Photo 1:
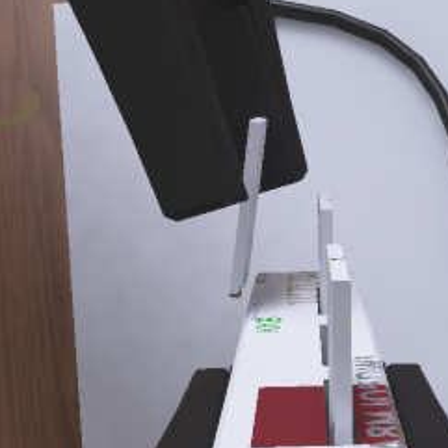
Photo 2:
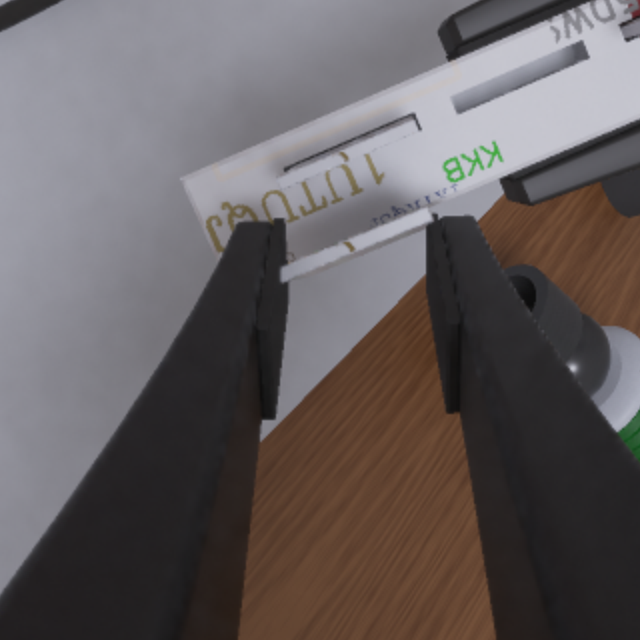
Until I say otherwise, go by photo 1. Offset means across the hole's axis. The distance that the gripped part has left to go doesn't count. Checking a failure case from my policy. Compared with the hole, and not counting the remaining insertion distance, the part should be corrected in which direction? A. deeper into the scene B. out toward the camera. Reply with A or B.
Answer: B
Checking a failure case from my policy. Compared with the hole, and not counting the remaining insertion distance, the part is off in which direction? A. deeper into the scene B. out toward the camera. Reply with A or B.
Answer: A
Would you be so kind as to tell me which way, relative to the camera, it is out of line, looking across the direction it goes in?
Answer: Away from the camera
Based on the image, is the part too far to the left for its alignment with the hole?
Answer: Yes
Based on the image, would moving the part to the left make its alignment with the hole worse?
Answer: Yes
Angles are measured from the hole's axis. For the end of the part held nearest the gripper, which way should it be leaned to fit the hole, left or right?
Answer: left
